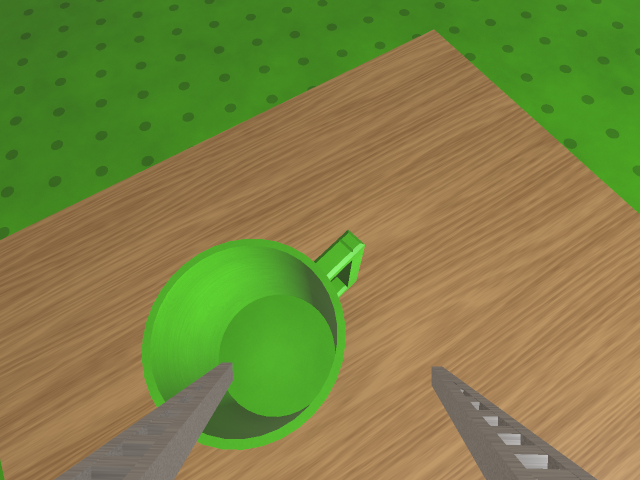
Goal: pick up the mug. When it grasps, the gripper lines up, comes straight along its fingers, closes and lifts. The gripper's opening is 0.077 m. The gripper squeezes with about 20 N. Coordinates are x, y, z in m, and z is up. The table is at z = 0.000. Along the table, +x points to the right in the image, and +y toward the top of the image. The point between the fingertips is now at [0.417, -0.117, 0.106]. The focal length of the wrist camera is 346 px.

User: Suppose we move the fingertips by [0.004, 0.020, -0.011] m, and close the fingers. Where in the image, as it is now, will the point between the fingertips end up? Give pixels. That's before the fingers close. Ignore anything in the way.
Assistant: [340, 324]

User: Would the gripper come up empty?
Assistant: No

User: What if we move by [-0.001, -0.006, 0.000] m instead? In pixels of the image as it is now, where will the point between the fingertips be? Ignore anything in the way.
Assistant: [328, 389]

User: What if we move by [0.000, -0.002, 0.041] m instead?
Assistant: [331, 375]

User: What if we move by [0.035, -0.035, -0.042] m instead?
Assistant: [407, 459]

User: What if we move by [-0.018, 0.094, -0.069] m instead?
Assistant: [302, 227]

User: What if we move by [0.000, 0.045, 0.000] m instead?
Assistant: [329, 263]

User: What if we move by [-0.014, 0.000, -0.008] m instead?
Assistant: [298, 374]

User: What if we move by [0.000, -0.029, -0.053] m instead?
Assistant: [331, 439]
